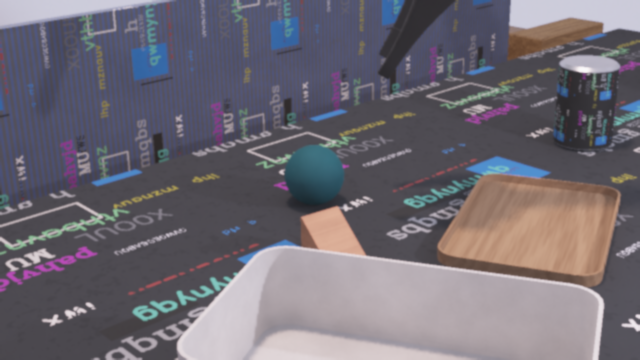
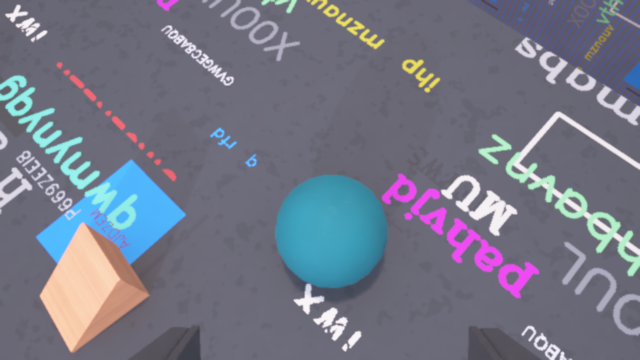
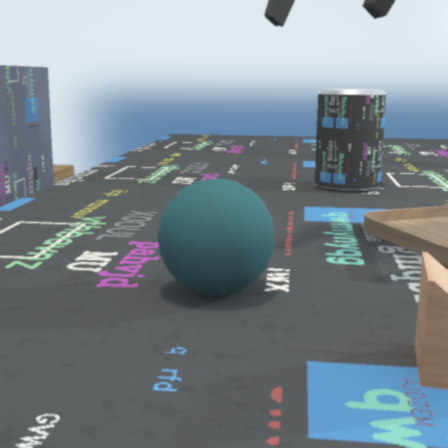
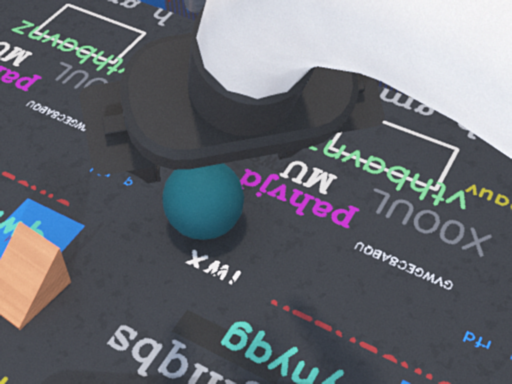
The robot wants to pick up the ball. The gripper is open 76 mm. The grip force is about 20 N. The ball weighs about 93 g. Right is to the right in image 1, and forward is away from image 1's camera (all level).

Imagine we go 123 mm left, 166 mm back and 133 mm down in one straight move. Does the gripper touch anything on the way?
No.
